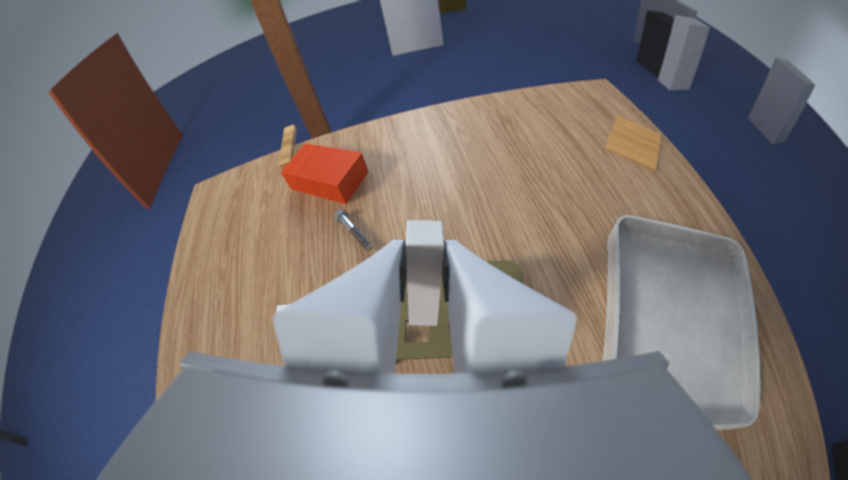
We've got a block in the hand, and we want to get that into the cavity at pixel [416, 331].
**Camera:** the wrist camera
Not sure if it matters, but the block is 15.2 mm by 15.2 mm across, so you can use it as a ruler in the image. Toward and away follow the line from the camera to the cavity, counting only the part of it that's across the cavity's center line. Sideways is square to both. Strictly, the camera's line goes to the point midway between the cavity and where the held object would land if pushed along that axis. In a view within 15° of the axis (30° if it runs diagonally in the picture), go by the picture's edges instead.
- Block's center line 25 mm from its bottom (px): (423,287)
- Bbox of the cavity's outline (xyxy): [404, 319, 428, 342]
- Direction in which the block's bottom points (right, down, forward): [-0.01, 0.72, 0.70]
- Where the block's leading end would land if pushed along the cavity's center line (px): (431,333)
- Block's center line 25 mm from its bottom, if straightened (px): (415,296)

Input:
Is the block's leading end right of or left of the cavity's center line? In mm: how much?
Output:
8 mm right

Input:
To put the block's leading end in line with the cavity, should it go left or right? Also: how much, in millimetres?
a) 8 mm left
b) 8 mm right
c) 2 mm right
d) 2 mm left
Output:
a

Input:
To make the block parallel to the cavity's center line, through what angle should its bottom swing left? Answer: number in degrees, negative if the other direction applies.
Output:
-13

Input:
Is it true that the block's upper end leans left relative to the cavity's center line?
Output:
No

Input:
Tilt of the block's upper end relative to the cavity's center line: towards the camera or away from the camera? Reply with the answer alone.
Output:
Away

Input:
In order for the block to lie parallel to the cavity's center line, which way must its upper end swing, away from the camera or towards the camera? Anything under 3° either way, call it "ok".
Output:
Towards

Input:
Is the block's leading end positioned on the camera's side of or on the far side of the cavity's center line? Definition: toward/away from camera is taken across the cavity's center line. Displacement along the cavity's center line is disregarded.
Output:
Camera's side

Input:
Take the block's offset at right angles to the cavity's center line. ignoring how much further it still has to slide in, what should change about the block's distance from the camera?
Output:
make it farther

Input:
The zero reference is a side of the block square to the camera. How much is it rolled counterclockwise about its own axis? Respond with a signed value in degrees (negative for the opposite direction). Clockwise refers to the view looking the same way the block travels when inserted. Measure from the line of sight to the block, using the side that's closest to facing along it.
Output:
1
